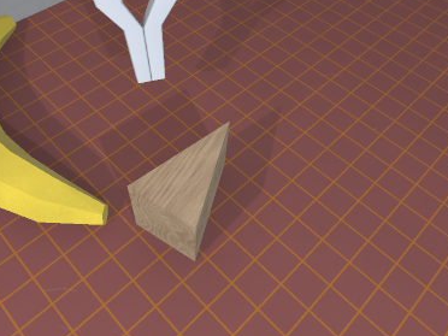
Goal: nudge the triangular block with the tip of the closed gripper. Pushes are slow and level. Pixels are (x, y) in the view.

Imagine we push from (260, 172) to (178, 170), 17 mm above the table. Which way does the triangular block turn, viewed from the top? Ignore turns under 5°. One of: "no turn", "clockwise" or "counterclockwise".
counterclockwise
